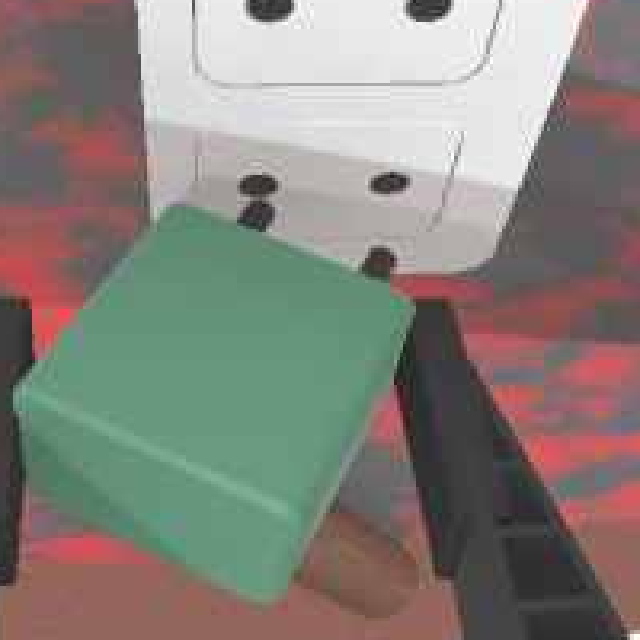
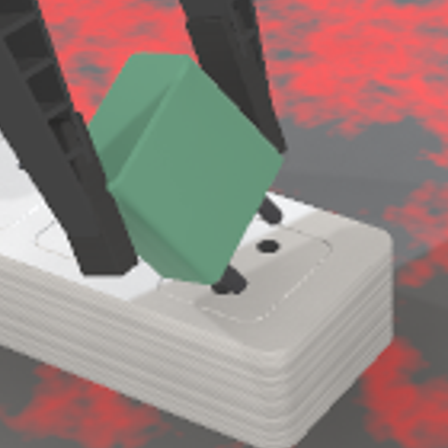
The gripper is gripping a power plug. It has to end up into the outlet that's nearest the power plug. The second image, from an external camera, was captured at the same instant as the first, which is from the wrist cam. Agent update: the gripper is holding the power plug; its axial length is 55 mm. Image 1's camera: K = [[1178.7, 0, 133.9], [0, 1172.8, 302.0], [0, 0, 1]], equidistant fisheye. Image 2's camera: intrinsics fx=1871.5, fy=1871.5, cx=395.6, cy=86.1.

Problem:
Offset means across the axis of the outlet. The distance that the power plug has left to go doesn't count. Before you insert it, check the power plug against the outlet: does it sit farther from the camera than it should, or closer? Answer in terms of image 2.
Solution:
Closer
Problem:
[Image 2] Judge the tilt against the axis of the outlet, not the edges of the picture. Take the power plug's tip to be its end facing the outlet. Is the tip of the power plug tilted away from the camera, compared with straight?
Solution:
Yes
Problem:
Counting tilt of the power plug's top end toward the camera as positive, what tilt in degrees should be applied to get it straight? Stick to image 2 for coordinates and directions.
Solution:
-13°
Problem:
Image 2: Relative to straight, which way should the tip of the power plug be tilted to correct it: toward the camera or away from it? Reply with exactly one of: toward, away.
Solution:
toward
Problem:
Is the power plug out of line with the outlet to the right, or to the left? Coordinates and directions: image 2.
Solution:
right
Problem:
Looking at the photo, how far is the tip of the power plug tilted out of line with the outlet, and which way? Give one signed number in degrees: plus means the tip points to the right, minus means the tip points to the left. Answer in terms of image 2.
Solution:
30°
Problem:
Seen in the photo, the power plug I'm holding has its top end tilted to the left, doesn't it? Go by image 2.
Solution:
Yes
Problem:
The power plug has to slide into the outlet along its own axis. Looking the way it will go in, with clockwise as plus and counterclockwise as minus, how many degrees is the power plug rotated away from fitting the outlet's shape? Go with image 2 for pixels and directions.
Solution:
+3°
